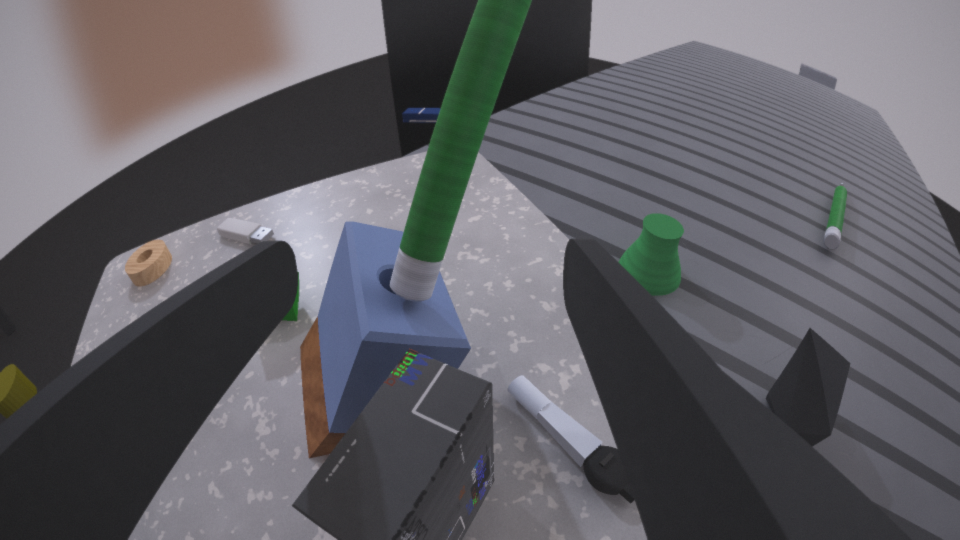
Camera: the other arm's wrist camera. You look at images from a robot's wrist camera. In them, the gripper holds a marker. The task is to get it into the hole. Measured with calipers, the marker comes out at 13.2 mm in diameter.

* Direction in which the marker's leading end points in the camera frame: [-0.32, 0.88, 0.36]
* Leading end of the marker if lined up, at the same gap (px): (403, 272)
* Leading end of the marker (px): (410, 291)
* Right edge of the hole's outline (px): (419, 289)
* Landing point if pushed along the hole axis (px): (406, 299)
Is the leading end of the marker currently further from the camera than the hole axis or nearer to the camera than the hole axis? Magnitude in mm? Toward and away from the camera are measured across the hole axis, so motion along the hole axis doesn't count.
8.0 mm nearer
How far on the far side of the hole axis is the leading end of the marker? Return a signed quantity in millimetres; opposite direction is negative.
-8.0
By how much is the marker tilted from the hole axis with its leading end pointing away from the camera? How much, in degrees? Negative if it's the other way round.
-9
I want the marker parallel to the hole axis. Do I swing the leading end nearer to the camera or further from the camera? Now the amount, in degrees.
9° further
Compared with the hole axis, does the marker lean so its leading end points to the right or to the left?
Right
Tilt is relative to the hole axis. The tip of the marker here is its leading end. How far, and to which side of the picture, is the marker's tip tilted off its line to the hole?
8° to the right
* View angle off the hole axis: 55°
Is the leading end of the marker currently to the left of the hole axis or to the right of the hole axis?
Right
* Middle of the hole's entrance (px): (400, 280)
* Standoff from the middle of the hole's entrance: 3.2 mm
